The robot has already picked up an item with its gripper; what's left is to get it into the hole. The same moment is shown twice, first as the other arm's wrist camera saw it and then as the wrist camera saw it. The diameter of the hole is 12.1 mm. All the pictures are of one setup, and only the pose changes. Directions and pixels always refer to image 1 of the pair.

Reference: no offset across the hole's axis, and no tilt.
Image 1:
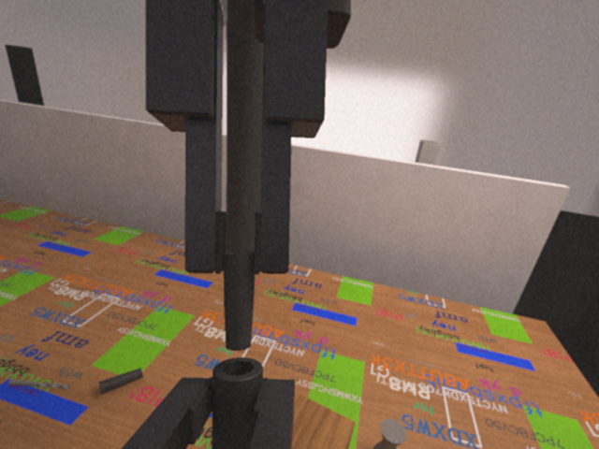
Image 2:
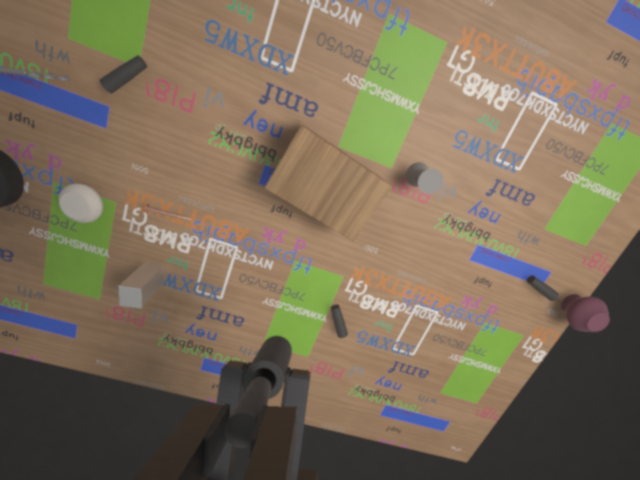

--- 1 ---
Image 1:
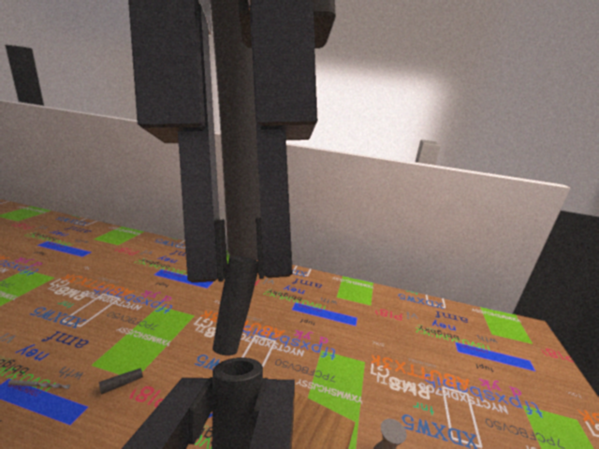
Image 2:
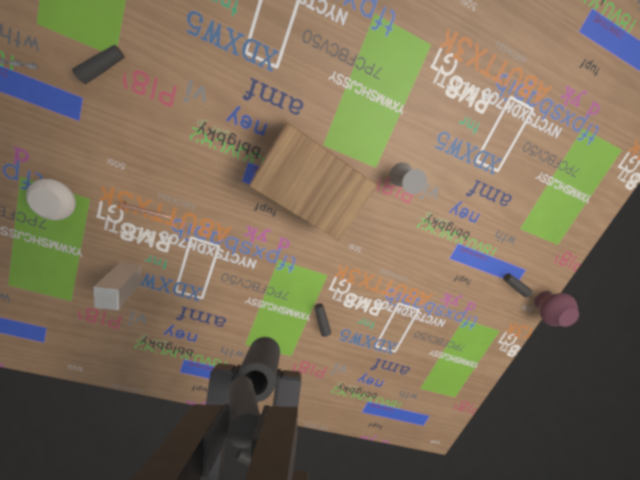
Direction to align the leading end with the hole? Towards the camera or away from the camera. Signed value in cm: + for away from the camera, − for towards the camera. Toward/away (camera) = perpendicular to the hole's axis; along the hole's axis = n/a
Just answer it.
-0.16

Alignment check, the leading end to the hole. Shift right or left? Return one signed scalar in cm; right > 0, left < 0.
0.50

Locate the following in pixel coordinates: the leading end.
[224, 349]
